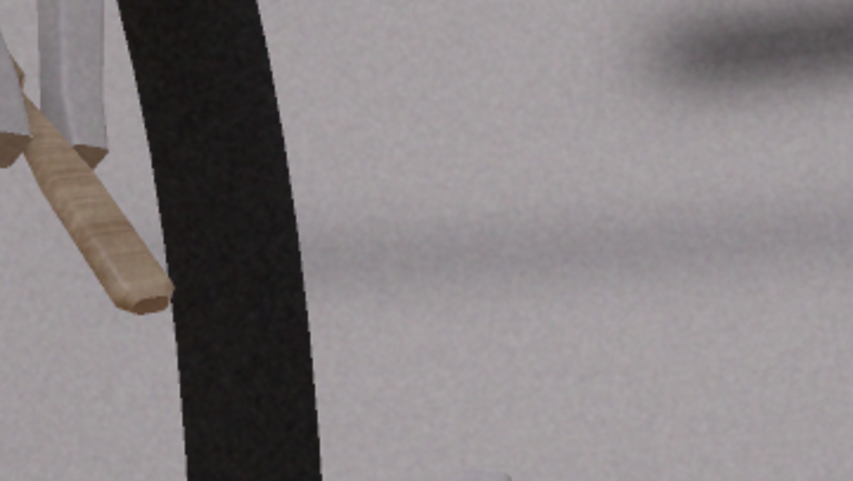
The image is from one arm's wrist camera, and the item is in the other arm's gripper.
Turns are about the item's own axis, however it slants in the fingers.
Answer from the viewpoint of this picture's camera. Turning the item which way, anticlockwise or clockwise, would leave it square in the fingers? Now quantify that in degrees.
clockwise, 16°
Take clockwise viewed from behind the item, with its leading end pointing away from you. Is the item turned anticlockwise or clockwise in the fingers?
clockwise
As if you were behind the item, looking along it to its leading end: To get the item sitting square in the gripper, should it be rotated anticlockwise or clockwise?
anticlockwise
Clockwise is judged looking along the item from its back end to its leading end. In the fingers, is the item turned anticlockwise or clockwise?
clockwise
